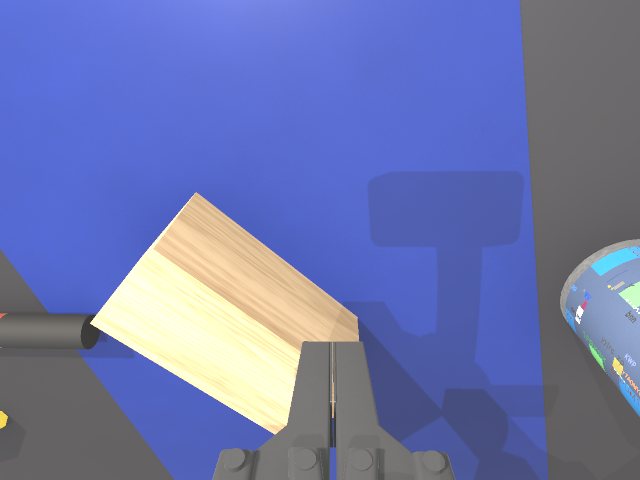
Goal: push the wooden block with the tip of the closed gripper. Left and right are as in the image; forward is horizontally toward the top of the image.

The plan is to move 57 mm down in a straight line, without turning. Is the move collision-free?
No.
